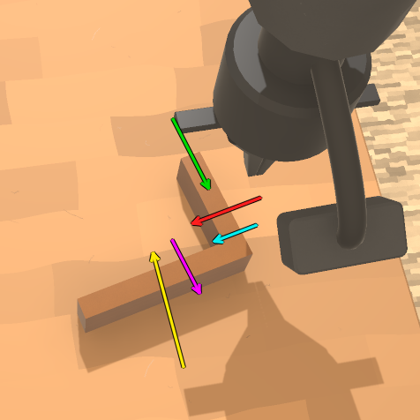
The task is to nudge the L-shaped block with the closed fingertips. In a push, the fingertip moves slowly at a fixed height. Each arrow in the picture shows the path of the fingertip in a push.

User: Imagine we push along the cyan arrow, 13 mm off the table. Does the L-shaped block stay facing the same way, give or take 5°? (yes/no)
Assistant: yes
